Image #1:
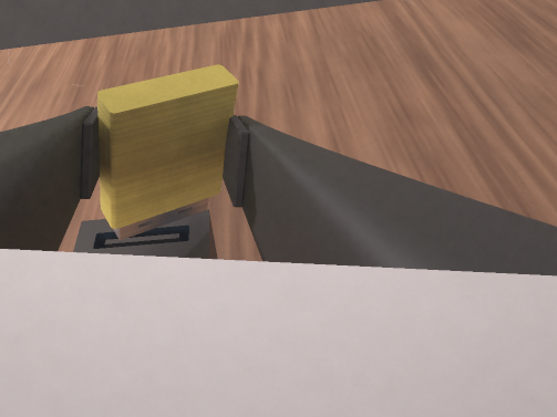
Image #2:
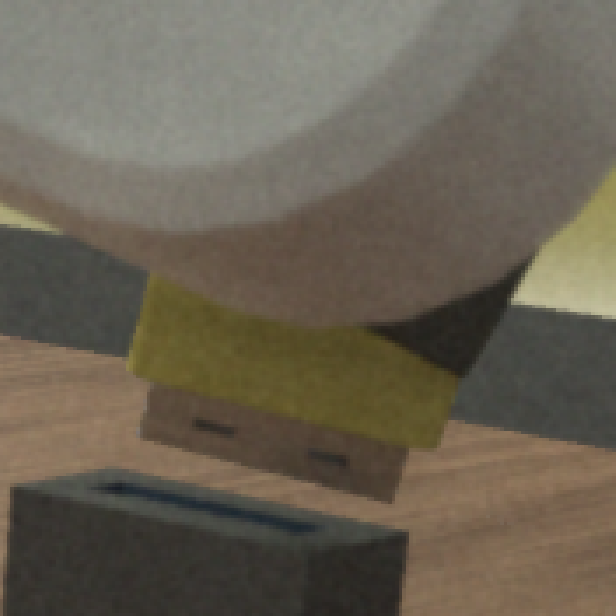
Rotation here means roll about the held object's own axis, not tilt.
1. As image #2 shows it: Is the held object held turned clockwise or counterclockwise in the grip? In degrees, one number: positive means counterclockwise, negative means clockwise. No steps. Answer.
28

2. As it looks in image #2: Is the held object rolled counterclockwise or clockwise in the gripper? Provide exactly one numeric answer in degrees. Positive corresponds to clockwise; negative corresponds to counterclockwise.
-28

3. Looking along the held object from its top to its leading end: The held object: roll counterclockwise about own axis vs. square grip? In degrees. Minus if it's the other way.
28

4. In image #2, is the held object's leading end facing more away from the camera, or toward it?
away
